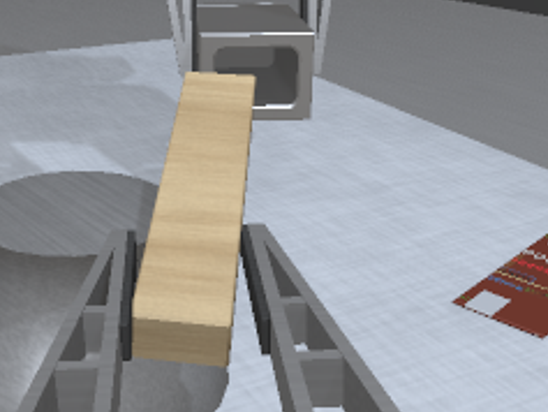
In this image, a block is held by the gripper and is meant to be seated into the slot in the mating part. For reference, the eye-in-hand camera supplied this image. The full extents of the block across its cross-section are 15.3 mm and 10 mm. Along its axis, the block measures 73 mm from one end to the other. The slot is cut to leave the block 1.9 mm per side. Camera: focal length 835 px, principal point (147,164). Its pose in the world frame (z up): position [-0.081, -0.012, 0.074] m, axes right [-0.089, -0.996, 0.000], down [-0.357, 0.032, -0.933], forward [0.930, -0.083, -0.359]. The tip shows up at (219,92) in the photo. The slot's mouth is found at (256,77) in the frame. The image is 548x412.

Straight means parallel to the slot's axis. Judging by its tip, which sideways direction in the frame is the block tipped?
Right
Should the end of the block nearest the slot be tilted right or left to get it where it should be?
left
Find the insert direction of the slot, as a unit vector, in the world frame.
[0.99, -0.10, -0.03]
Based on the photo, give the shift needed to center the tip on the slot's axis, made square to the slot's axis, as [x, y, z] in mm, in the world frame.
[-0.9, -9.1, 0.8]
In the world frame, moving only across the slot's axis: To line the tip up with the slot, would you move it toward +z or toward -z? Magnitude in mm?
0.8 mm +z
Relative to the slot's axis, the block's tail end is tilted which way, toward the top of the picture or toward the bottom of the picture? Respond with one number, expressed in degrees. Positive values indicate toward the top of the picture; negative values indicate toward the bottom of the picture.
-17
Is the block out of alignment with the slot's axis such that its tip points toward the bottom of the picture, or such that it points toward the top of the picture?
up
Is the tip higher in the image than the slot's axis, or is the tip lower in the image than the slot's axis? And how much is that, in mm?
0.8 mm lower
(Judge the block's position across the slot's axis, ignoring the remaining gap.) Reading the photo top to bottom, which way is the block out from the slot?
Toward the bottom
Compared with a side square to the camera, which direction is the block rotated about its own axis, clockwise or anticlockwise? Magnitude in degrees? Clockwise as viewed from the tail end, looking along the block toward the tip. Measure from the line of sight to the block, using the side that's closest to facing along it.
6 deg anticlockwise
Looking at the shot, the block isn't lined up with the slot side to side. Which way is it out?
Left
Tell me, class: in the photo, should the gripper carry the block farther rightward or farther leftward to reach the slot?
It should carry it farther rightward.
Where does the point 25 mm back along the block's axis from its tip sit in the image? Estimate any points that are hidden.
(209,158)
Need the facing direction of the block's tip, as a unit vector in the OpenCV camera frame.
[0.15, -0.59, 0.79]
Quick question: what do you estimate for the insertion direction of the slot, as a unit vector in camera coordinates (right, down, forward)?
[0.01, -0.33, 0.94]
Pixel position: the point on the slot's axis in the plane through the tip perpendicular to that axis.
(261,88)
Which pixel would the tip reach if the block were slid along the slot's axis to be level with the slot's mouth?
(216,81)
